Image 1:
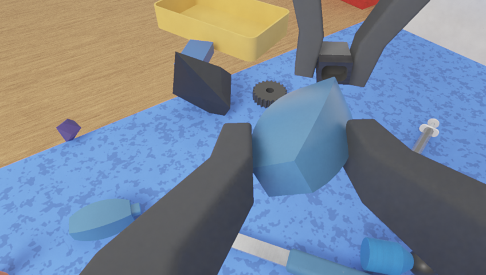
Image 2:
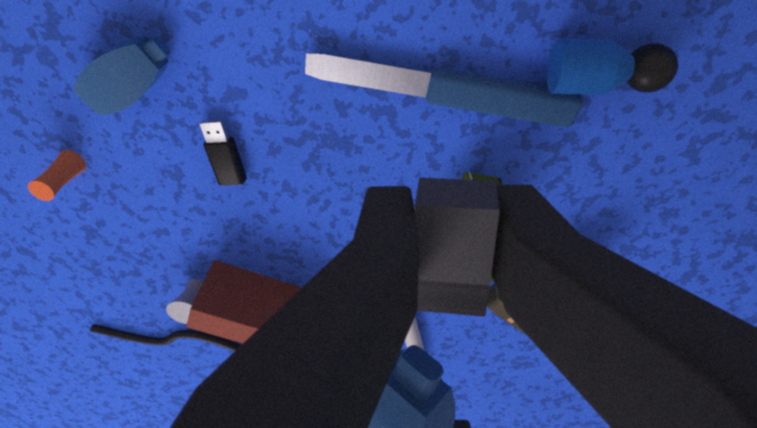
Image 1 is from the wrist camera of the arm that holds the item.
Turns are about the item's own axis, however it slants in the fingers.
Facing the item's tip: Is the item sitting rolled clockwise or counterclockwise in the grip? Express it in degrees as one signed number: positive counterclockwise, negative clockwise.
-31

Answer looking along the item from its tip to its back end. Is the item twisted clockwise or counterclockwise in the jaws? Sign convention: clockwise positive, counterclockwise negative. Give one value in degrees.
31

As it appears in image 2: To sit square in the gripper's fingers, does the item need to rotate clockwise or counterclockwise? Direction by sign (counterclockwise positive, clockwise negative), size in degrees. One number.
31

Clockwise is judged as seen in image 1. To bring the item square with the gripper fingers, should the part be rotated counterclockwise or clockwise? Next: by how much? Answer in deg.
Clockwise, 31°
